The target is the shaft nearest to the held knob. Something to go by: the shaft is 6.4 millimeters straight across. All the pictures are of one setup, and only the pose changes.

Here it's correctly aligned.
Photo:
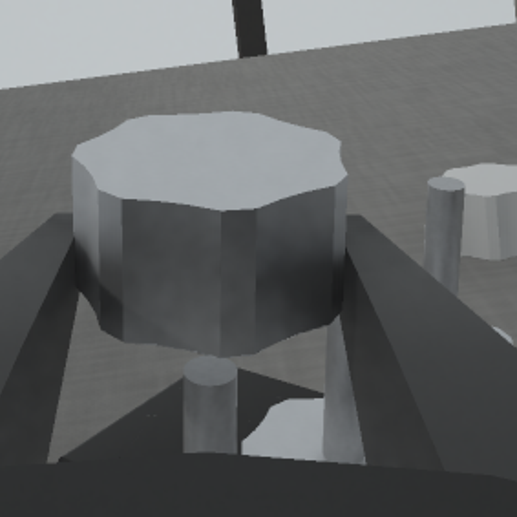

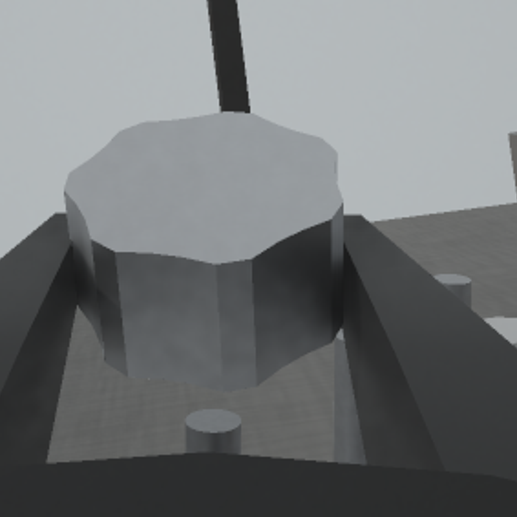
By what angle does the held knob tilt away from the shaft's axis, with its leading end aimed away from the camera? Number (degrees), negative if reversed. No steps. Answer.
22
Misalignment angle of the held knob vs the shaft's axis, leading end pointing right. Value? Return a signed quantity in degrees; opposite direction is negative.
3
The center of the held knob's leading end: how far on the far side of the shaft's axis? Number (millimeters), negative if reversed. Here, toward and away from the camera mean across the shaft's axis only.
3
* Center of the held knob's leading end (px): (213, 297)

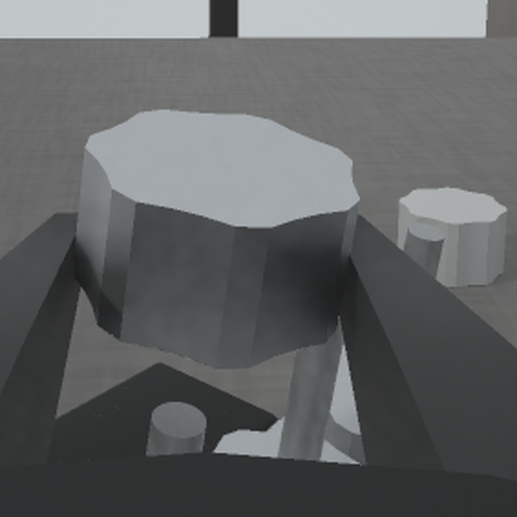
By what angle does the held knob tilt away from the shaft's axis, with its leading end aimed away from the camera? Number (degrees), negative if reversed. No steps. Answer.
1
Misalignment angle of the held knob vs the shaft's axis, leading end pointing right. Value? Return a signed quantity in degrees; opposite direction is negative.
1
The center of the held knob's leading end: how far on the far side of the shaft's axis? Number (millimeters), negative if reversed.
4
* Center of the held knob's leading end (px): (207, 288)

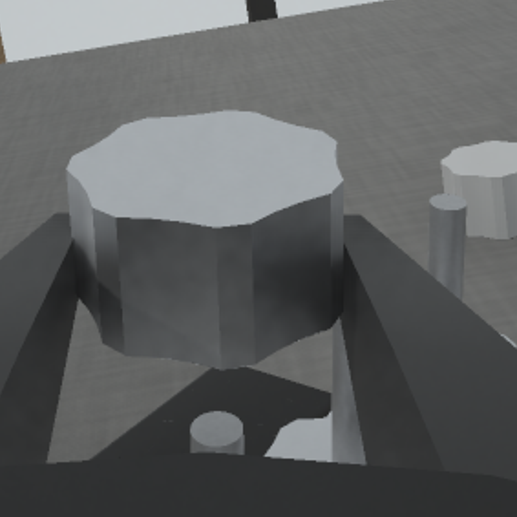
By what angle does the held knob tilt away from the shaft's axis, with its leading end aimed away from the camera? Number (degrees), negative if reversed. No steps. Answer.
0
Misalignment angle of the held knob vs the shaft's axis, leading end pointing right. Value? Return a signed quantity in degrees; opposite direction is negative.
0
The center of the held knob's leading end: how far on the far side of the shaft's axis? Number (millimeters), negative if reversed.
0
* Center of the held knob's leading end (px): (212, 289)
